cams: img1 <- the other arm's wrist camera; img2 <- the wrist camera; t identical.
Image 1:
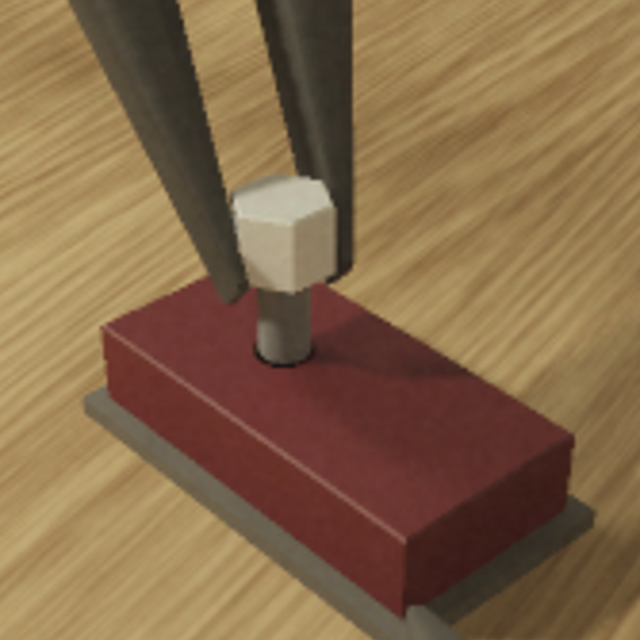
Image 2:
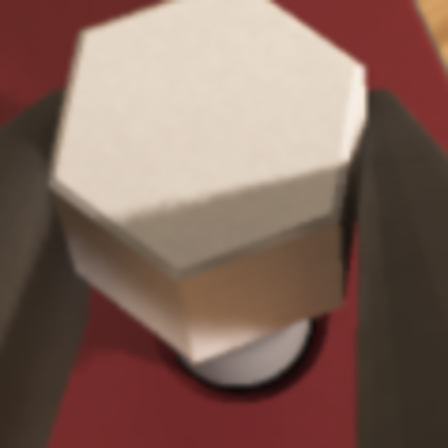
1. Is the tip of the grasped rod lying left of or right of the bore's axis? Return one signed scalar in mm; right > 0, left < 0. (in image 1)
0.2

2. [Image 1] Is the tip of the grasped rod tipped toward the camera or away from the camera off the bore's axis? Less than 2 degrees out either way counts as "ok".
ok

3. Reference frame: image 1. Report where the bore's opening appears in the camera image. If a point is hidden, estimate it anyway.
(284, 349)

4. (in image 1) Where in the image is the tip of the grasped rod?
(285, 348)

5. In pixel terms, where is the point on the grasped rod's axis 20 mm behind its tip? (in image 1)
(283, 259)

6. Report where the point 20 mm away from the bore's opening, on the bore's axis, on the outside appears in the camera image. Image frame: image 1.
(281, 260)

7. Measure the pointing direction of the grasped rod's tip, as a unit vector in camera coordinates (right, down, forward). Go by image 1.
[0.02, 0.72, 0.69]

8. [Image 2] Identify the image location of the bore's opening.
(240, 318)

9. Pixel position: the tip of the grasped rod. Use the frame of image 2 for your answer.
(238, 317)

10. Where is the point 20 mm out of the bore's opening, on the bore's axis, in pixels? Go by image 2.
(225, 210)

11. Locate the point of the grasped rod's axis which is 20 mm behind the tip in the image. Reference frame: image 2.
(220, 208)

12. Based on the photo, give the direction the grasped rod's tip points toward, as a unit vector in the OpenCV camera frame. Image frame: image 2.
[0.01, 0.45, 0.89]

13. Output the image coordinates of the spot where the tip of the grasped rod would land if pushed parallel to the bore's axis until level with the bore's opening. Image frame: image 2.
(238, 318)

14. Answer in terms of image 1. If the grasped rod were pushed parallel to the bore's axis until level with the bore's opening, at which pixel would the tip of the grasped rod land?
(285, 349)
